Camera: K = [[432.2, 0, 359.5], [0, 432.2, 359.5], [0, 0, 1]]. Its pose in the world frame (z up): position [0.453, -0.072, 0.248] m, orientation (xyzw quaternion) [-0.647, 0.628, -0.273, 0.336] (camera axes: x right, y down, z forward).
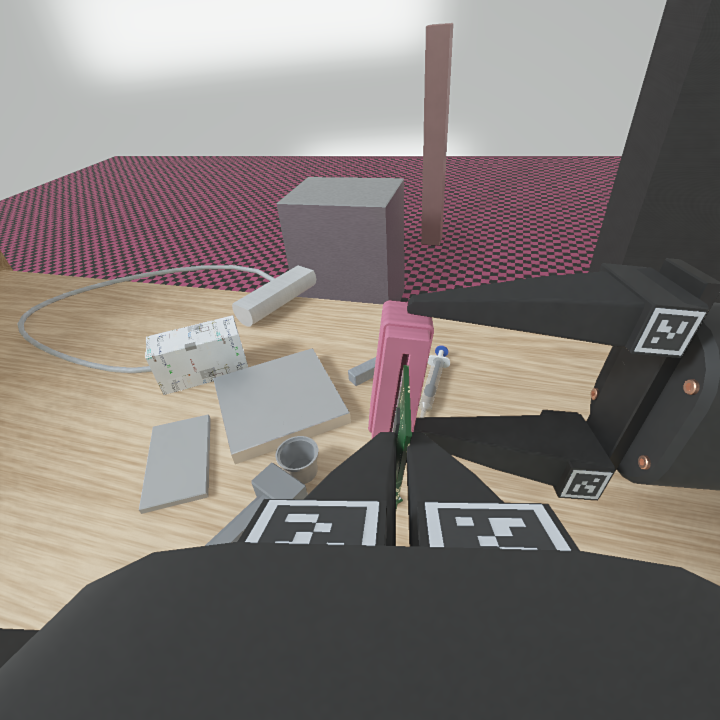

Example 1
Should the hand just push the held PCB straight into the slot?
Yes. It's lined up and straight, so guide it straight in.
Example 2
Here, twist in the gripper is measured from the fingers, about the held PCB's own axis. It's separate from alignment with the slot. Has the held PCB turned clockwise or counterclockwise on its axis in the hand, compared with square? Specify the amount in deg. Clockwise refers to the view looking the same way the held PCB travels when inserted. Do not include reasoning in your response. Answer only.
9° clockwise
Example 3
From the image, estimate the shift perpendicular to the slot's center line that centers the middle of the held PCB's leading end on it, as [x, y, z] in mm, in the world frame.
[0.0, 0.0, 0.0]
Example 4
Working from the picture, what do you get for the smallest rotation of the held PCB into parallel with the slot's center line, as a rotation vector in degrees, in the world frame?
[0, 0, 0]
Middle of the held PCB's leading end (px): (398,407)
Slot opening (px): (398,397)
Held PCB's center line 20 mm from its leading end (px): (399,449)
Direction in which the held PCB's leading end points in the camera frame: [0.07, -0.54, 0.84]
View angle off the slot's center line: 37°
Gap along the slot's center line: 5.5 mm
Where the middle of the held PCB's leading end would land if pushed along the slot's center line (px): (398,397)
